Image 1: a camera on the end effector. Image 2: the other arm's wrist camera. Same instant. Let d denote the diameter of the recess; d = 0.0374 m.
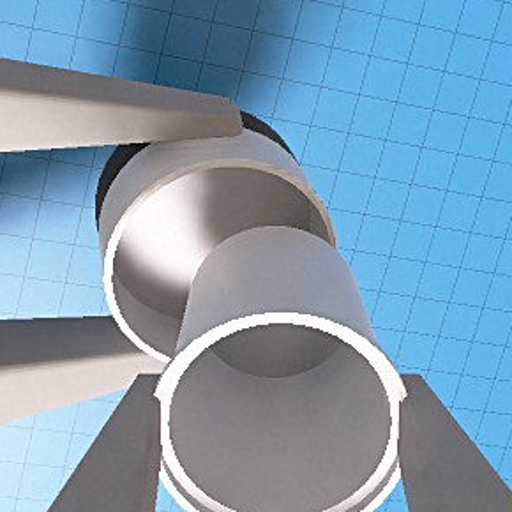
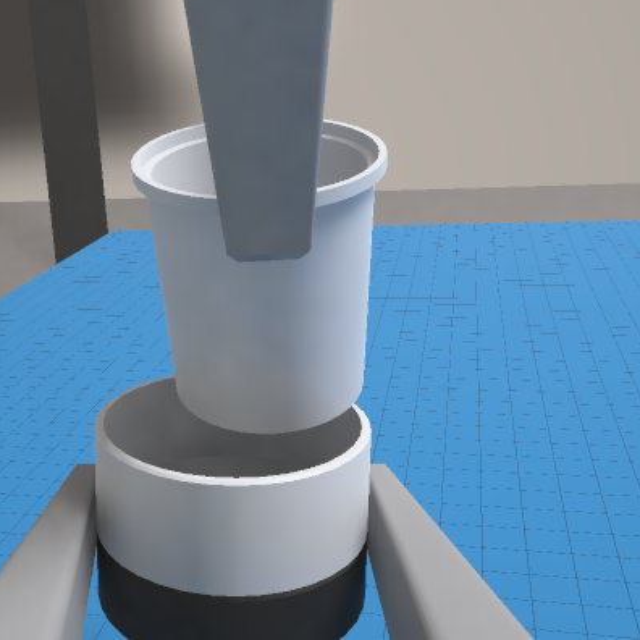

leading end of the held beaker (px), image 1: (273, 304)
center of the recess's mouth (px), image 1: (223, 269)
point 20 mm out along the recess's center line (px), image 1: (246, 334)
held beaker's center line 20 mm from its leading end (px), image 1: (277, 367)
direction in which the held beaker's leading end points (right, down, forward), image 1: [0.00, -0.27, 0.96]
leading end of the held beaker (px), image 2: (269, 378)
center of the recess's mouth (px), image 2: (231, 418)
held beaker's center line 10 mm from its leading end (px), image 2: (266, 320)
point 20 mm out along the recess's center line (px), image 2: (232, 285)
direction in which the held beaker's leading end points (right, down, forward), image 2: [0.07, 0.93, 0.37]
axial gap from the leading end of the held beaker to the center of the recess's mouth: 0.31 cm
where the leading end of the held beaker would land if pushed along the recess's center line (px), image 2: (268, 397)
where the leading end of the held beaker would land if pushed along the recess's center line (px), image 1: (270, 295)

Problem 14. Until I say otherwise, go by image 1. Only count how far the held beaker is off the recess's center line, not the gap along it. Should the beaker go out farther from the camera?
No

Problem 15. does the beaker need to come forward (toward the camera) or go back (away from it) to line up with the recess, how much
forward, 8.1 mm

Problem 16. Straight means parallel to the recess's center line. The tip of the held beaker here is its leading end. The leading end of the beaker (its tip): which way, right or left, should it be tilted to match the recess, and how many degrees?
Left, 9°

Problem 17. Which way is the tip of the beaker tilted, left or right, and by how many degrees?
Right, 9 degrees

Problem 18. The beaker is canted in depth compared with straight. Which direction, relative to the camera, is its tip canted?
Away from the camera
